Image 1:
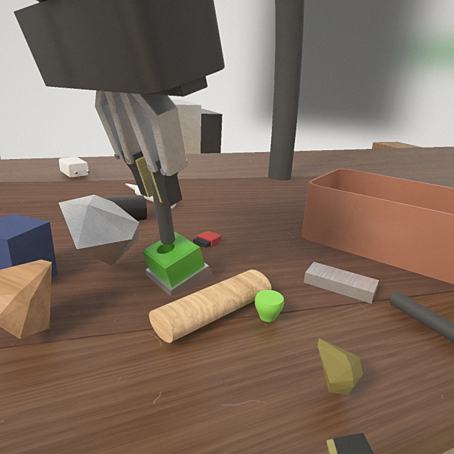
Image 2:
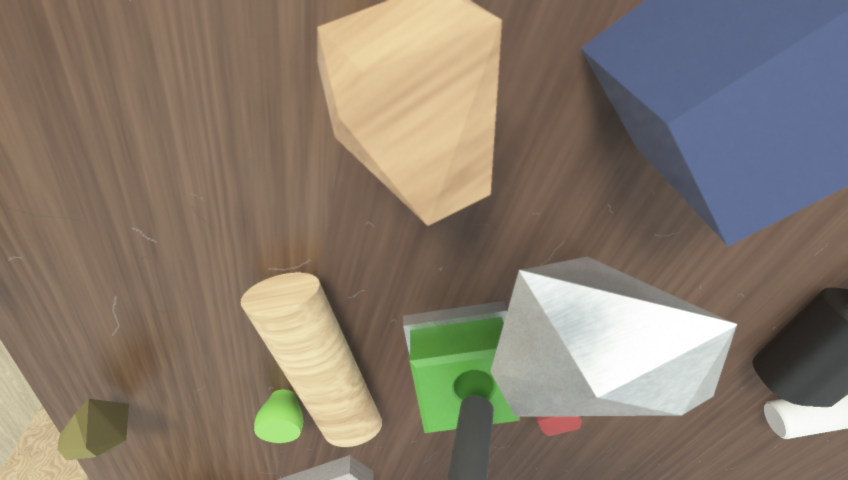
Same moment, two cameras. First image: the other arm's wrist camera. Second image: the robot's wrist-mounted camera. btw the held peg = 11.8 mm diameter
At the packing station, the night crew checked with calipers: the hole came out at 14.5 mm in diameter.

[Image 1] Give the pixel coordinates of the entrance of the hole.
(165, 247)

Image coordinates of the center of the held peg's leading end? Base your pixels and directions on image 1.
(168, 239)

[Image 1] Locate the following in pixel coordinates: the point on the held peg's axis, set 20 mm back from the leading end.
(165, 221)

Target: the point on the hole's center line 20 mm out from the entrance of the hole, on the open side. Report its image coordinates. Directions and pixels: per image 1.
(158, 227)

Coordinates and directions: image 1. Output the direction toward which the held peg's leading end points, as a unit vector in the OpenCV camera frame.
[0.00, 0.74, 0.68]

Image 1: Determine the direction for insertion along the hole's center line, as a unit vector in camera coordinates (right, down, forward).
[0.17, 0.82, 0.54]

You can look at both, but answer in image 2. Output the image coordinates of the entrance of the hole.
(474, 387)

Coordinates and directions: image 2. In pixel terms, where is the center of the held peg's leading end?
(476, 408)

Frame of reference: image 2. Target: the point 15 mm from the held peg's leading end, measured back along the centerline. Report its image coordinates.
(472, 443)

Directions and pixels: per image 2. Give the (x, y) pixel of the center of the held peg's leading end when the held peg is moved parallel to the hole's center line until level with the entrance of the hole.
(474, 397)

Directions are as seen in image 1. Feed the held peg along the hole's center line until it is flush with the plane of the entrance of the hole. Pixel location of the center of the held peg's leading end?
(169, 245)

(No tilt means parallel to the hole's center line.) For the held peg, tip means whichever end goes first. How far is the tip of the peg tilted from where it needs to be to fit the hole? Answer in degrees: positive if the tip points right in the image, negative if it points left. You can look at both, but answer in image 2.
+13°

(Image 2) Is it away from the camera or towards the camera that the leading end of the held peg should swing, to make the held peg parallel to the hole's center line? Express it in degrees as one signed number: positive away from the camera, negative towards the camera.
1

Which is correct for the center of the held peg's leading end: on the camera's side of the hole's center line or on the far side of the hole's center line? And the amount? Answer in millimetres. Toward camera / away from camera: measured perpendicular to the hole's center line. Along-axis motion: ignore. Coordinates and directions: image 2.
4.2 mm to the far side

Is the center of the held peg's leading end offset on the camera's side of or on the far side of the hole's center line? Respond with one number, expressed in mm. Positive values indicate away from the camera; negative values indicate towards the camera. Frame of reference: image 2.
4.2
